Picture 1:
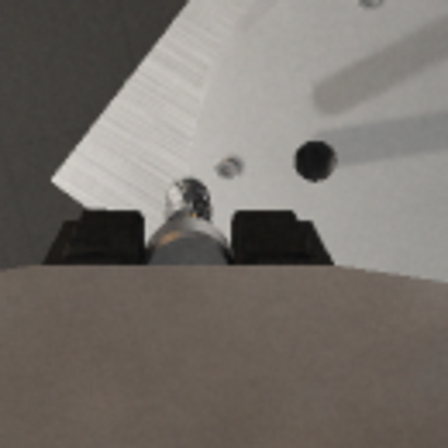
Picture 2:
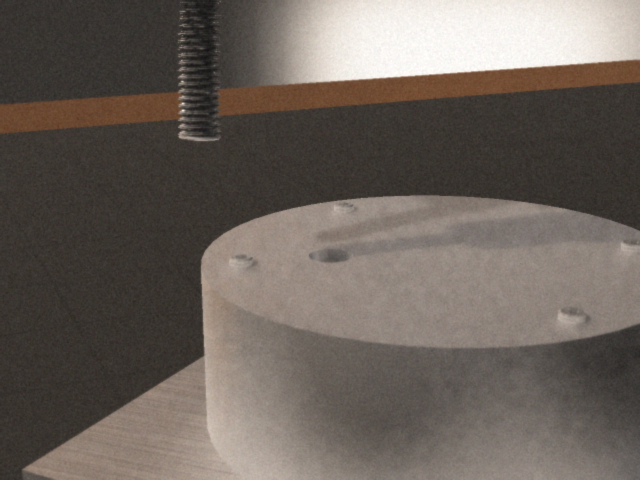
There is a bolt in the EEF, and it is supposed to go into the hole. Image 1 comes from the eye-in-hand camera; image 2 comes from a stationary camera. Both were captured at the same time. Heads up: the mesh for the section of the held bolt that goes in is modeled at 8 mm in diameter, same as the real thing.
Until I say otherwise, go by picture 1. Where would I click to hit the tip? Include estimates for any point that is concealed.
[187, 198]

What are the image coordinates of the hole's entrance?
[315, 161]

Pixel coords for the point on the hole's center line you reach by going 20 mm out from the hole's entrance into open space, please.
[325, 190]

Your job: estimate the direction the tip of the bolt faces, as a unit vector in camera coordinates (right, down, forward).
[0.02, -0.16, 0.99]

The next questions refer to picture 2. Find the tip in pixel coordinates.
[199, 138]

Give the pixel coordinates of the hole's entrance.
[330, 255]

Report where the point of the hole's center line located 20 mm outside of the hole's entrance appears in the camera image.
[330, 154]

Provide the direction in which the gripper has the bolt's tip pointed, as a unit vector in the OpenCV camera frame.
[-0.02, 0.98, 0.21]

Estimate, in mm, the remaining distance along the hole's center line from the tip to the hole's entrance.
24 mm

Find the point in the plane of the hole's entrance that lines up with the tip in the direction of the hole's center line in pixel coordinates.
[204, 263]

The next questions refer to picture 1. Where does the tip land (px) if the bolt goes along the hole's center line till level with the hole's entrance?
[192, 162]

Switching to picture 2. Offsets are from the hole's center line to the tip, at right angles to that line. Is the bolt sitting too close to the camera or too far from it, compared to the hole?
Too close

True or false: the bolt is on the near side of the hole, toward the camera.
True

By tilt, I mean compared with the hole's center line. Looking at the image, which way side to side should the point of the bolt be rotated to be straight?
Right

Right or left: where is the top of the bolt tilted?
right

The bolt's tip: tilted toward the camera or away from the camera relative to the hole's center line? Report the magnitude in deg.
toward, 5°

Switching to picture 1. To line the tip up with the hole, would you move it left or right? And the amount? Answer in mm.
right, 24 mm

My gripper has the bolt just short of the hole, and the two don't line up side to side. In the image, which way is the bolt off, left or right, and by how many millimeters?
Left, 24 mm
